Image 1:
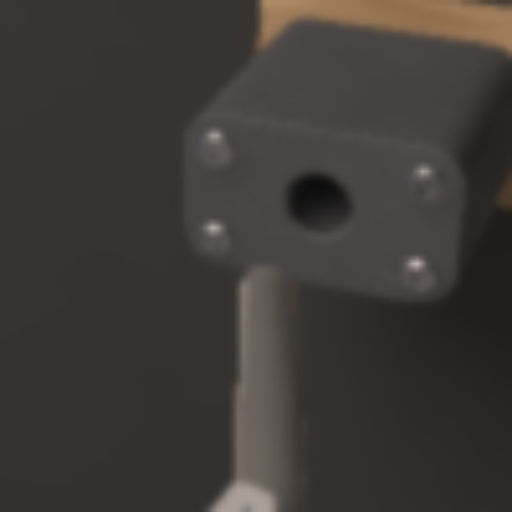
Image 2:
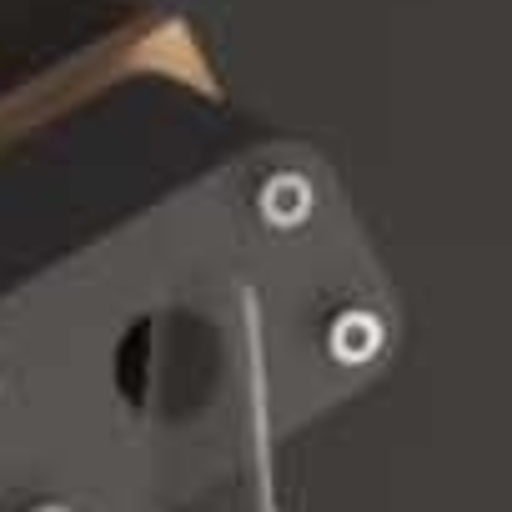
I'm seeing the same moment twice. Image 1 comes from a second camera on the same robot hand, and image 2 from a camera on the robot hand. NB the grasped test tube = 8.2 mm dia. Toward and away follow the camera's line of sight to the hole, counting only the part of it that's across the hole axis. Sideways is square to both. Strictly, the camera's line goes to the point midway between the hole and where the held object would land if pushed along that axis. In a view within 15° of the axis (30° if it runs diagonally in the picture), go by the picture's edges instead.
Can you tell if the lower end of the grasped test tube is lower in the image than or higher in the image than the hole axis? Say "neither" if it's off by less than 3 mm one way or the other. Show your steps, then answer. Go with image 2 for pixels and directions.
Leading end at (204, 309), hole at (168, 363)
Gap along the axis ≈ 12.2 mm
Pushed straight in, it lands at (161, 268)
Its miss has a component of 95.6 px toward the top of the picture
Scale that way ≈ 11.26 px/mm
Offset = 95.6 / 11.26 = 8.5 mm
So: higher
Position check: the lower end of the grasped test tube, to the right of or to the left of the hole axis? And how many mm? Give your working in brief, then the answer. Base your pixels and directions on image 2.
Leading end at (204, 309), hole at (168, 363)
Gap along the axis ≈ 12.2 mm
Pushed straight in, it lands at (161, 268)
Its miss has a component of 7.7 px left
Scale that way ≈ 11.11 px/mm
Offset = 7.7 / 11.11 = 0.7 mm
So: left, 0.7 mm
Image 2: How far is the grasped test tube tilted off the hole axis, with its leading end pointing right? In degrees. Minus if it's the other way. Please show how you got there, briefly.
Leading end at (204, 309)
20 mm back along its center line: (205, 439)
If it were straight, that would be at (297, 396)
The difference has a component of 86.4 px left
At about 14.29 px/mm, that's 86.4 / 14.29 = 6.0 mm
Its back end leans asin(6.0 / 20) = 17° that way, so its leading end points right
So: +17
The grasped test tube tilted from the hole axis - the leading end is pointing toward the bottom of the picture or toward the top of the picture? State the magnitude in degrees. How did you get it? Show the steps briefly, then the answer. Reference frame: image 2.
Leading end at (204, 309)
20 mm back along its center line: (205, 439)
If it were straight, that would be at (297, 396)
The difference has a component of 40.1 px toward the bottom of the picture
At about 14.59 px/mm, that's 40.1 / 14.59 = 2.7 mm
Its back end leans asin(2.7 / 20) = 8° that way, so its leading end points toward the top of the picture
So: up, 8 degrees
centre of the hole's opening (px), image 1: (318, 206)
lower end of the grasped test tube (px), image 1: (268, 287)
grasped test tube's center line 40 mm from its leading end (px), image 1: (271, 456)
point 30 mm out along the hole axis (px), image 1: (250, 303)
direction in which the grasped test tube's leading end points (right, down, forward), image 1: [0.00, -0.57, 0.82]
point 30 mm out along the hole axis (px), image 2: (293, 504)
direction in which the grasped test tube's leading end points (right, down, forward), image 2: [0.03, -0.23, 0.97]
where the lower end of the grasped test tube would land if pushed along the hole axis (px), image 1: (295, 249)
